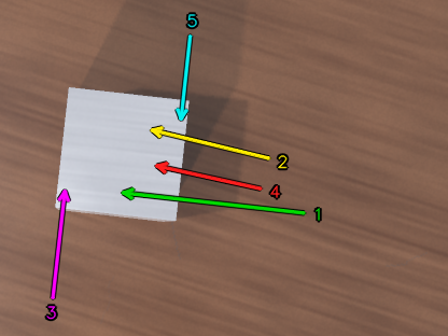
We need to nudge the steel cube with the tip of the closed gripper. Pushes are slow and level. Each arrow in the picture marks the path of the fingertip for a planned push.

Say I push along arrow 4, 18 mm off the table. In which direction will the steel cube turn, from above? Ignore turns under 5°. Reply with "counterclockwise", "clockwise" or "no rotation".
no rotation
